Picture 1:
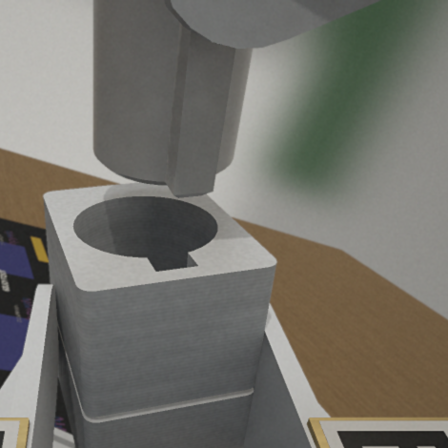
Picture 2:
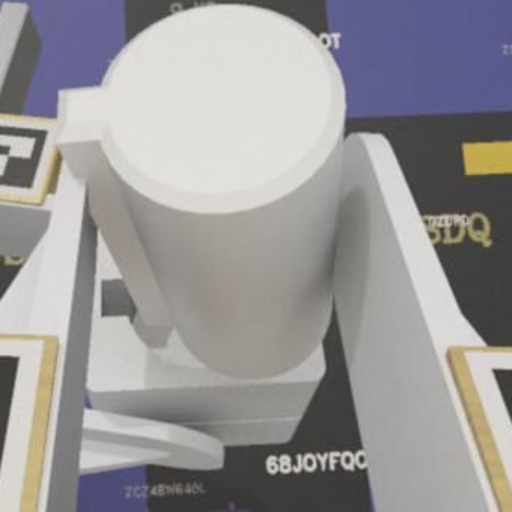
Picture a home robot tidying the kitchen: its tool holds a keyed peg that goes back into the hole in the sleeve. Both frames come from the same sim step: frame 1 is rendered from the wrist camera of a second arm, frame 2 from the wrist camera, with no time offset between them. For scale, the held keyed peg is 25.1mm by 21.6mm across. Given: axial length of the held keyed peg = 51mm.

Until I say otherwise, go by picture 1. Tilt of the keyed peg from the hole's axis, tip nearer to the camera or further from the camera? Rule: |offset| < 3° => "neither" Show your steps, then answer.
If it were straight, the keyed peg would be seen about 72° from end-on
It's seen about 65° from end-on
Its back end leans 72 - 65 = 7° nearer to the camera, so its tip points further from the camera
Answer: Further
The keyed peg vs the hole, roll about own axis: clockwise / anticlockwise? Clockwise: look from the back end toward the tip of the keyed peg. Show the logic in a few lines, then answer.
Across its tip, its midline runs from (102, 161) to (219, 151)
Matched to the hole, that would run from (102, 161) to (219, 150)
So it's rolled about 2° clockwise
Answer: Clockwise
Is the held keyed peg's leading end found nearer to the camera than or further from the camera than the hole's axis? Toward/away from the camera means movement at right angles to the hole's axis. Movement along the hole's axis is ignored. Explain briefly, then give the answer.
Picture 1: tip at (162, 155), hole at (144, 223)
Picture 2: tip at (250, 302), hole at (198, 293)
Let g be the gap along the axis, d the offset away from picture 1's camera, and s the offset to the right in picture 1
s ≈ 2.3 mm
In picture 1 it looks 10.5 mm out along the axis: 0.91 g + 0.42 d - 0.01 s = 10.5
In picture 2 it looks 7.2 mm across the axis (right is positive): 0.98 d - 0.2 s = 7.2
Solving: g = 8.0 mm, d = 7.8 mm
Answer: Further
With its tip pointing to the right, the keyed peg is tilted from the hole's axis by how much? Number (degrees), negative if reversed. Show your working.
Tip at (162, 155)
10 mm back along its center line: (167, 91)
If it were straight, that would be at (165, 88)
The difference has a component of 2.6 px to the right
At about 6.93 px/mm, that's 2.6 / 6.93 = 0.4 mm
Its back end leans asin(0.4 / 10) = 2° that way, so its tip points to the left
Answer: -2
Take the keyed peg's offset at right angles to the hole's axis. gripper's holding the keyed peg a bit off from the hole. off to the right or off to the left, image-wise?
to the right
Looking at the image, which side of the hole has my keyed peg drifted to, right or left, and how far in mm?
Right, 2.3 mm
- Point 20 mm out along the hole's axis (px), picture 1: (148, 85)
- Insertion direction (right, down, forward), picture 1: [0.02, 0.85, 0.53]
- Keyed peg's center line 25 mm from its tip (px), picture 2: (237, 223)
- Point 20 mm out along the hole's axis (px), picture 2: (201, 236)
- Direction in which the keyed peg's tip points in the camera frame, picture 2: [0.15, 0.53, 0.84]
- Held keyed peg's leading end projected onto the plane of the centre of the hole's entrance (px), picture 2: (246, 322)
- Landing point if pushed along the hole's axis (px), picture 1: (160, 203)
